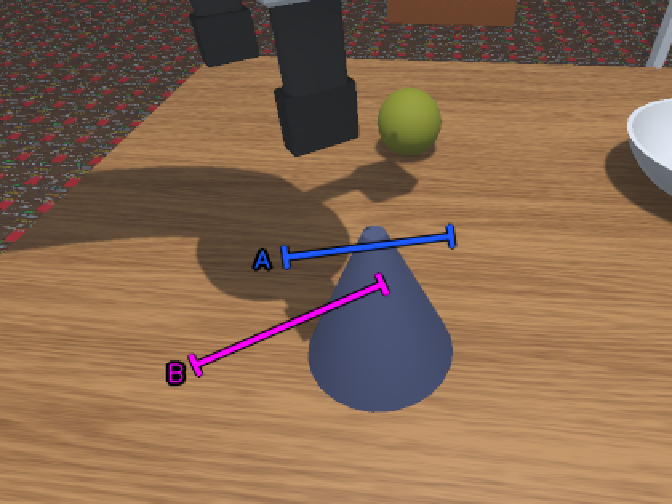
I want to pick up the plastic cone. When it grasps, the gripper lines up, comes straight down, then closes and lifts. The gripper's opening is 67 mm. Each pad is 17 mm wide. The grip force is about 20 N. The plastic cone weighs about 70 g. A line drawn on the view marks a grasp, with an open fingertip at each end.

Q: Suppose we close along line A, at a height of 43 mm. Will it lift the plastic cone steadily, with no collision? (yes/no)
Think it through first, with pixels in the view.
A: Open fingertips: (285, 257) and (451, 236)
Way in: clear.
The fingers overlap it by 8 mm from their tips.
They meet a corner or a slope.
That's too steep for friction to hold.
Answer: no
